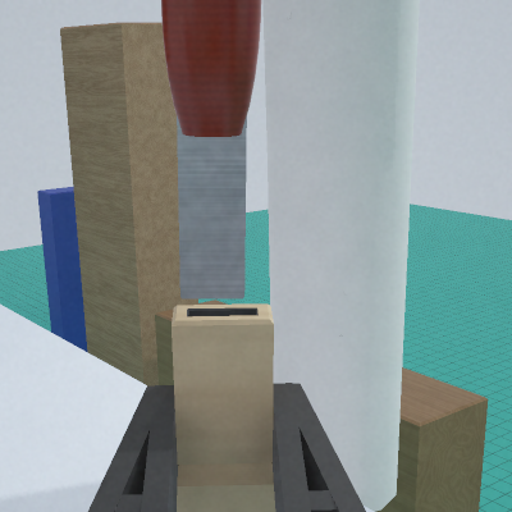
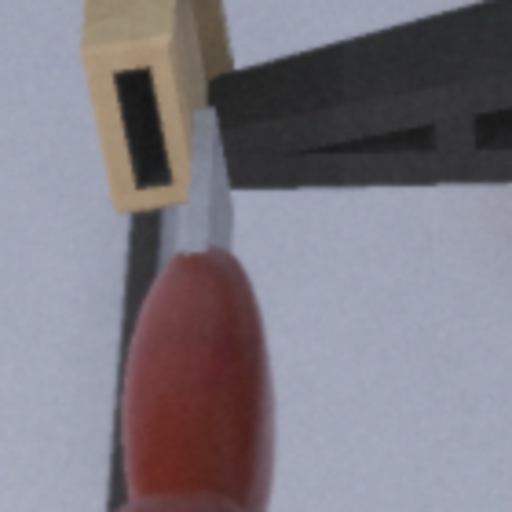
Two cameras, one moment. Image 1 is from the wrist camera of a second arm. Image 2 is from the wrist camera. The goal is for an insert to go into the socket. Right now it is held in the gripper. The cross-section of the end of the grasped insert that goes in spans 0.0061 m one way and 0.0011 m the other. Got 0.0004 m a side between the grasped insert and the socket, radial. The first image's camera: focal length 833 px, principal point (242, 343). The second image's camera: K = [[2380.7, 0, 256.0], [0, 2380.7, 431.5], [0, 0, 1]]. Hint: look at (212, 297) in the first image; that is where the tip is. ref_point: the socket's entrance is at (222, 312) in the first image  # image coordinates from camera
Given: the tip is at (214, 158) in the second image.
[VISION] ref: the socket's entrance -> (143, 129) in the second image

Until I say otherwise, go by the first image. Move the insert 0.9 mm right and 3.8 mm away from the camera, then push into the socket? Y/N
Yes. It's already straight, so go ahead.
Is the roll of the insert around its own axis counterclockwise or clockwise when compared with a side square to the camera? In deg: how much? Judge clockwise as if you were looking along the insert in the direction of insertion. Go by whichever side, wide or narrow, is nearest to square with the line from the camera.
0°
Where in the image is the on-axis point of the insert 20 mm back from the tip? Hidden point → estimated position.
(211, 76)
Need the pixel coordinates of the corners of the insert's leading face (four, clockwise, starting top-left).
(180, 295), (244, 295), (244, 298), (180, 299)
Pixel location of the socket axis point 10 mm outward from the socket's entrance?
(220, 214)
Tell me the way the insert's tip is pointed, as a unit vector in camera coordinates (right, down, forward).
[-0.01, 0.92, 0.38]
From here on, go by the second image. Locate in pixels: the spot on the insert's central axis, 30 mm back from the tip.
(198, 458)
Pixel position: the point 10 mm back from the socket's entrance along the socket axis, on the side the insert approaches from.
(137, 213)
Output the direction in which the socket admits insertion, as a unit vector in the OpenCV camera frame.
[-0.01, -0.53, 0.85]
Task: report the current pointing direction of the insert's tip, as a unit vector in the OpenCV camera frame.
[0.01, -0.52, 0.85]
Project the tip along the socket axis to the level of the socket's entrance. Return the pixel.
(214, 134)
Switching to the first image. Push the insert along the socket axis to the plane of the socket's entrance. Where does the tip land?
(213, 326)
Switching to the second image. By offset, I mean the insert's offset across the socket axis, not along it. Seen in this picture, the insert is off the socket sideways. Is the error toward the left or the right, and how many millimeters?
Toward the right, 3.9 mm
